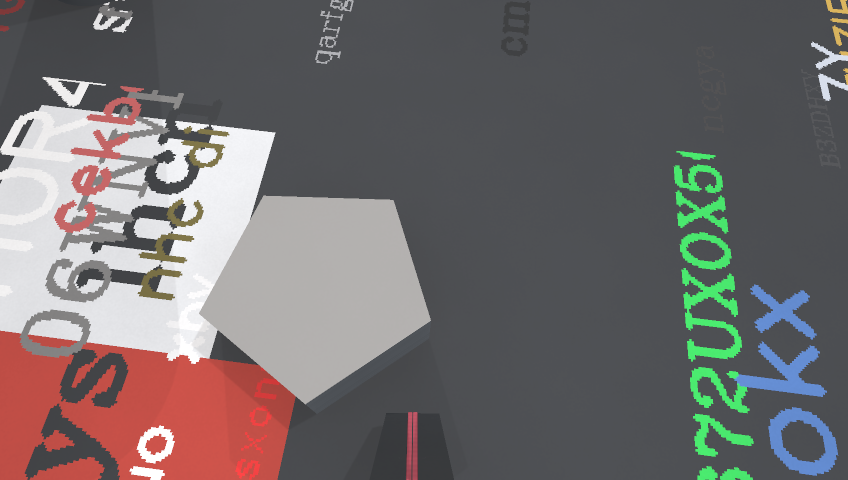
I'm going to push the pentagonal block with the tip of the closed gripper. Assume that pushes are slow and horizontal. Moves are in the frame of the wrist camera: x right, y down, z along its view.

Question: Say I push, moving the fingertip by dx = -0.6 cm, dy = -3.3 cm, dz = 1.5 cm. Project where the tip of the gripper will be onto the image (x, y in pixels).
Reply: (393, 295)

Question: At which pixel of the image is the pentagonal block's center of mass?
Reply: (324, 293)

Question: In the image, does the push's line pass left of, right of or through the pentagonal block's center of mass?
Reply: Right of it

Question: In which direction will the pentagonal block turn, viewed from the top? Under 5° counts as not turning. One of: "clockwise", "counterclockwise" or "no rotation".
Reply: counterclockwise
